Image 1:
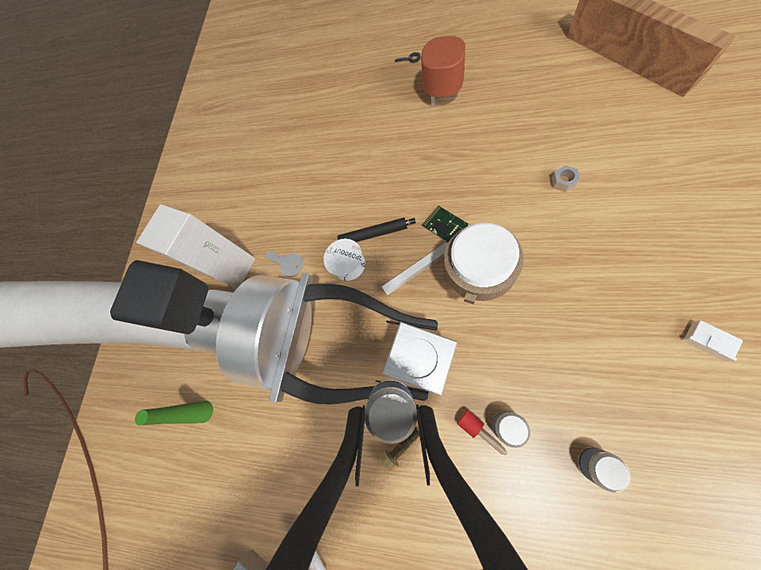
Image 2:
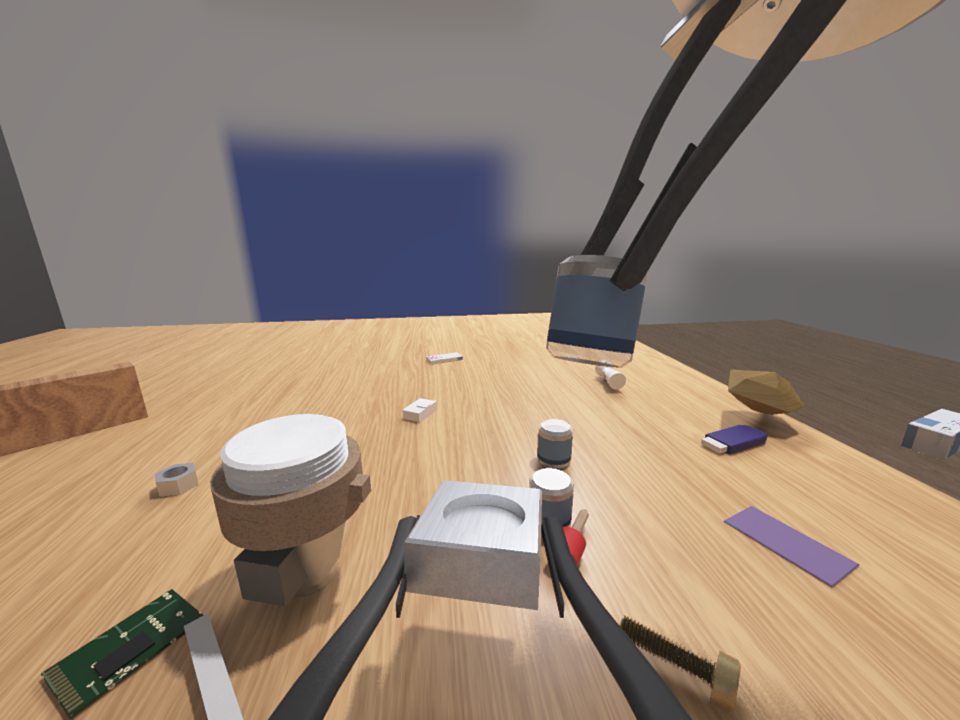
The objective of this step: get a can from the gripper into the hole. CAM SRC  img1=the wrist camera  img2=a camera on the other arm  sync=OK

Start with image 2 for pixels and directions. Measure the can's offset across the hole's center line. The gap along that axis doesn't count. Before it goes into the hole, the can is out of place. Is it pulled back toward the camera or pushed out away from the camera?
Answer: Pulled back
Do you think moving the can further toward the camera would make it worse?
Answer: Yes
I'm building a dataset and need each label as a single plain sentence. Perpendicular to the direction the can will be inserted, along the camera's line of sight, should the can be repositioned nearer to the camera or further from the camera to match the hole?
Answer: It should be repositioned further from the camera.
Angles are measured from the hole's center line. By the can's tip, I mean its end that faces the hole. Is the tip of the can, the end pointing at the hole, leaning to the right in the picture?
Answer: No
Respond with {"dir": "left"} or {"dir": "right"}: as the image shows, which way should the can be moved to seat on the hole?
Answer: {"dir": "left"}
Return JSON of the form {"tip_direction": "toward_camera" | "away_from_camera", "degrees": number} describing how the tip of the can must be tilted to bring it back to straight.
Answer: {"tip_direction": "away_from_camera", "degrees": 2.2}
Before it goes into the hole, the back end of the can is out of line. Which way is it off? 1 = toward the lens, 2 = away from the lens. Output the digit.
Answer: 2
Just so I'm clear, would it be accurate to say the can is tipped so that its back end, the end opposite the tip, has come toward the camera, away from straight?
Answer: No
